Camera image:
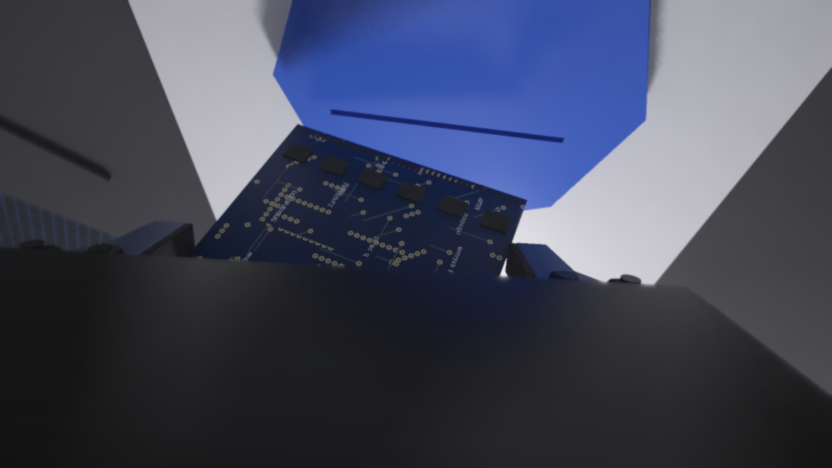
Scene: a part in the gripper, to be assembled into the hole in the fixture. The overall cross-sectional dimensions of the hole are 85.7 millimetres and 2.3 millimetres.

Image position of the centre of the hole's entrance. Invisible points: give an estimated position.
[445, 126]

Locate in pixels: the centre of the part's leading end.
[406, 161]

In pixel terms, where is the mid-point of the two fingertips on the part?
[352, 247]

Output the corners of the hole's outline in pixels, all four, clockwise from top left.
[333, 109], [560, 137], [558, 142], [334, 114]

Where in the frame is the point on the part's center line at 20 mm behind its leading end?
[381, 203]

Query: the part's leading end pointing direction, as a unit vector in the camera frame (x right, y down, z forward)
[0.39, -0.76, 0.52]

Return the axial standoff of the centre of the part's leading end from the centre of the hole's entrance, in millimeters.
19.6 mm

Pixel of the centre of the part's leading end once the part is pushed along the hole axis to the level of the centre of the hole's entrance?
[413, 127]

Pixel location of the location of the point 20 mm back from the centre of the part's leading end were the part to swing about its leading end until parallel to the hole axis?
[398, 202]

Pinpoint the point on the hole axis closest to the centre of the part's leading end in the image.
[441, 160]

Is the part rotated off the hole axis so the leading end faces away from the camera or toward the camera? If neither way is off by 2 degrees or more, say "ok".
toward

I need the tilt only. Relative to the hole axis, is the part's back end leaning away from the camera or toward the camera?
away

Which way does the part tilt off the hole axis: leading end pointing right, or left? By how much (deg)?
right, 15 degrees

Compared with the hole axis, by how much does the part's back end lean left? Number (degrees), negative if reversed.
+15

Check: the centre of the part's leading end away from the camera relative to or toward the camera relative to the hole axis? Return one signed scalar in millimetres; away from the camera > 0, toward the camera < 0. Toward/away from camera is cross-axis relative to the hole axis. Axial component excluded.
+2.8

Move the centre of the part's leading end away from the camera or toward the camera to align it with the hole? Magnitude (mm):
toward, 2.8 mm

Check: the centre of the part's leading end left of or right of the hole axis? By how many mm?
left, 11.7 mm
